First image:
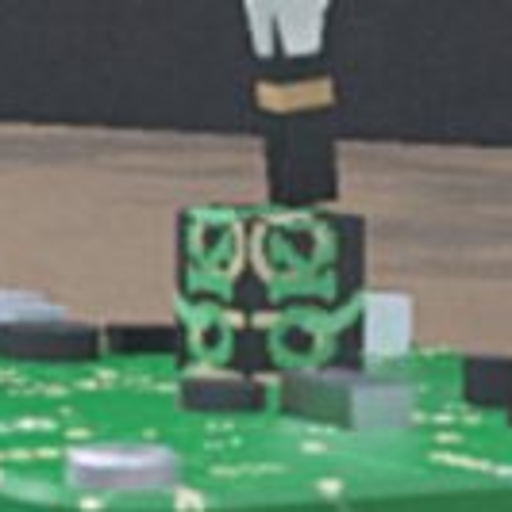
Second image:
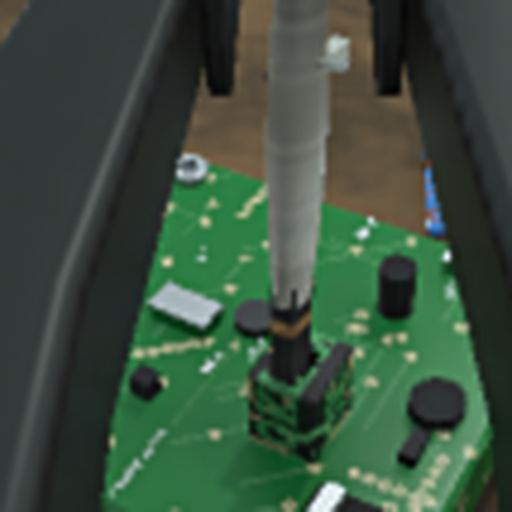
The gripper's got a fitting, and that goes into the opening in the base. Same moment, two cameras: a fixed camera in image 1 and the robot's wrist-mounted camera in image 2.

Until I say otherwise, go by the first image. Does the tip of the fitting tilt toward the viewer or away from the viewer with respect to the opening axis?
away

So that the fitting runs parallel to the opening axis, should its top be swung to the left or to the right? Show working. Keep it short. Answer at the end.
Tip at [304, 202]
10 mm back along its center line: [292, 66]
If it were straight, that would be at [305, 64]
The difference has a component of 12.8 px to the left
At about 13.98 px/mm, that's 12.8 / 13.98 = 0.9 mm
Its top leans asin(0.9 / 10) = 5° that way, so its tip points to the right
So: right

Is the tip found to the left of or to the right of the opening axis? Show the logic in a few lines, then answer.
Tip at [304, 202], opening at [271, 210]
Gap along the axis ≈ 0.5 mm
Pushed straight in, it lands at [304, 209]
Its miss has a component of 33.3 px to the right
Scale that way ≈ 13.87 px/mm
Offset = 33.3 / 13.87 = 2.4 mm
So: right

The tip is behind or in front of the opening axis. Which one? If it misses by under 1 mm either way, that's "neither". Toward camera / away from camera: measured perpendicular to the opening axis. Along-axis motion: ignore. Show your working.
The first image: tip at [304, 202], opening at [271, 210]
The second image: tip at [289, 372], opening at [301, 360]
Let g be the gap along the axis, d the offset away from the first image's camera, and s the offset to the right in the first image
s ≈ 2.4 mm
In the first image it looks 0.7 mm out along the axis: 1.0 g + 0.08 d = 0.7
In the second image it looks -1.5 mm out along the axis: 0.67 g - 0.65 d - 0.36 s = -1.5
Solving: g = 0.6 mm, d = 1.6 mm
So: behind

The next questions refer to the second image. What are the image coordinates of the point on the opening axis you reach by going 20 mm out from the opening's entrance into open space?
[302, 239]

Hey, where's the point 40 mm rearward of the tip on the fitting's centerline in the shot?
[298, 70]

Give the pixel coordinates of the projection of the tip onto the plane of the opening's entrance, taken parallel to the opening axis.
[289, 375]

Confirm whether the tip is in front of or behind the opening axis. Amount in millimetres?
in front, 2.5 mm

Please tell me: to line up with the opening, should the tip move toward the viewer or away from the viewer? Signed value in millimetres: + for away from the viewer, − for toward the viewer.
2.5
